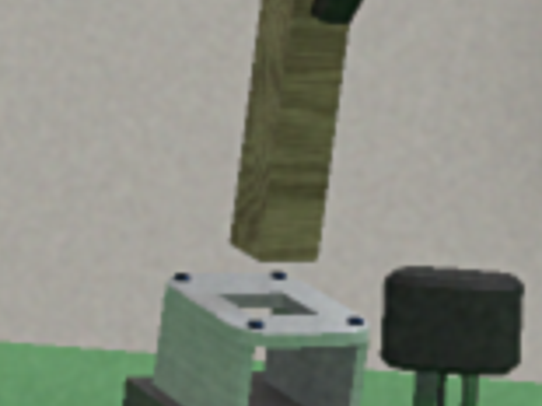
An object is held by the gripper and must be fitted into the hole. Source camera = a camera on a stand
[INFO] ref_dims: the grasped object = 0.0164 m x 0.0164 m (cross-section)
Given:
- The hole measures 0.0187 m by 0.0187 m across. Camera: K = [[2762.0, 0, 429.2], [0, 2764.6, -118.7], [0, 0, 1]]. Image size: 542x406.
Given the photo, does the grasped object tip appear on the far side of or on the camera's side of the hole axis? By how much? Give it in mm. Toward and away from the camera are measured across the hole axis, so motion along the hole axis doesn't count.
Can't tell exactly from this view: somewhere between 11.0 mm to the camera's side and 3.0 mm to the far side. A closer look or another angle would help.
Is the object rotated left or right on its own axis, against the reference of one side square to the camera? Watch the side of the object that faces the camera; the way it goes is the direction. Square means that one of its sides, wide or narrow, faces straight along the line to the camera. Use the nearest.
Right
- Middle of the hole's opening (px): (268,304)
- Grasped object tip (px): (273,254)
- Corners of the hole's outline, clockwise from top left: (218,294), (283,292), (319,314), (252,316)
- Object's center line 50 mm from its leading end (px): (299,57)
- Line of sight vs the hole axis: 75°
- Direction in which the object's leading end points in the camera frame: [-0.13, 0.99, 0.11]
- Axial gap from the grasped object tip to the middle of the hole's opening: 12.5 mm
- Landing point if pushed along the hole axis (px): (266,303)
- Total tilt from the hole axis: 0°
